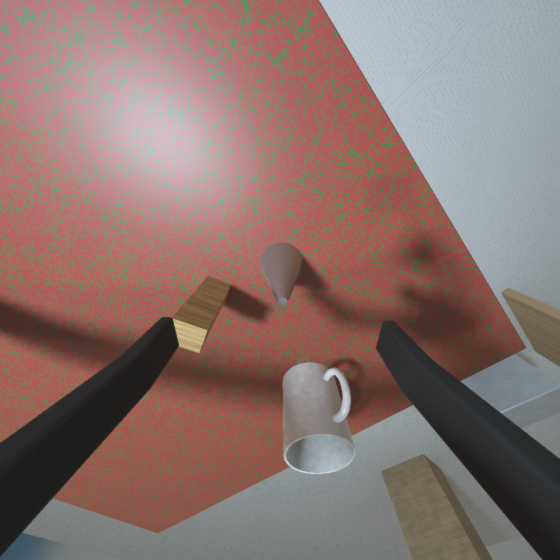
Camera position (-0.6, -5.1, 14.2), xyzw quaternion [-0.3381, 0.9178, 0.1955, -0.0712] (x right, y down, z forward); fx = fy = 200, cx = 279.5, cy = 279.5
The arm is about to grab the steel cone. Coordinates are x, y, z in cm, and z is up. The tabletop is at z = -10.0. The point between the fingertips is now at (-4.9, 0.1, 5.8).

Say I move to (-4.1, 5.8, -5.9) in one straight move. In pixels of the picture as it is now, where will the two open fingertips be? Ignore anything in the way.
(194, 292) and (287, 293)

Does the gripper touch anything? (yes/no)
yes
